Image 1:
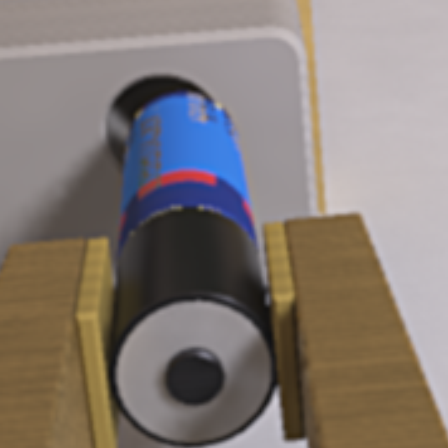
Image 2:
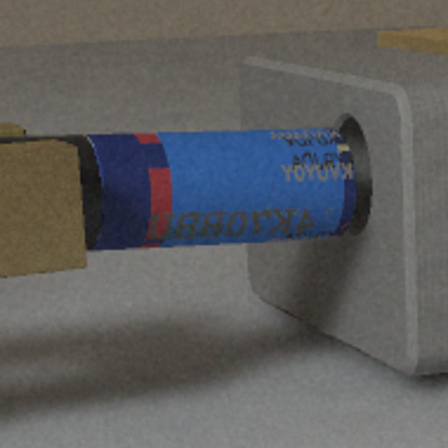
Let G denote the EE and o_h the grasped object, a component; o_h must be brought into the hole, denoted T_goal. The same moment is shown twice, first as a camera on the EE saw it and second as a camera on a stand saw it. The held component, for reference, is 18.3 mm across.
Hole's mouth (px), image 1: (161, 131)
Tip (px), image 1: (182, 144)
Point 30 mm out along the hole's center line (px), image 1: (148, 221)
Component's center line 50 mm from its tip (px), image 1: (190, 301)
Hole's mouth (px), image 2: (349, 174)
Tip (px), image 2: (334, 183)
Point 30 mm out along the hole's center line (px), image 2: (179, 189)
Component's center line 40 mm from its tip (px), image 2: (104, 192)
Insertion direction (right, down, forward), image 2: [0.93, -0.13, 0.35]
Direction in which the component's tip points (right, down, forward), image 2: [0.90, -0.09, 0.42]
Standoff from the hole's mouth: 4.1 mm
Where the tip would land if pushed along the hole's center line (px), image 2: (357, 181)
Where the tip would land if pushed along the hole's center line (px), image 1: (183, 134)

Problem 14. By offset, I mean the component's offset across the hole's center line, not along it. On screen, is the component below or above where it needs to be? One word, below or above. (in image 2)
below

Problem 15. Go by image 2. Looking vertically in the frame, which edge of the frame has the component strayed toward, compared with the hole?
The bottom edge

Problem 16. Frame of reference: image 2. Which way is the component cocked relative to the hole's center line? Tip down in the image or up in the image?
Down

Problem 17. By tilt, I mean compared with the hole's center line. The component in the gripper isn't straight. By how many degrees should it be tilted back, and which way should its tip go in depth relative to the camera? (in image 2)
4°, tip toward the camera

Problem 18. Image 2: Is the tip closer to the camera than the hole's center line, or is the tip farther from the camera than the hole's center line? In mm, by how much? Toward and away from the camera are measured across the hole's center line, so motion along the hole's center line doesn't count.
Closer, 3.4 mm
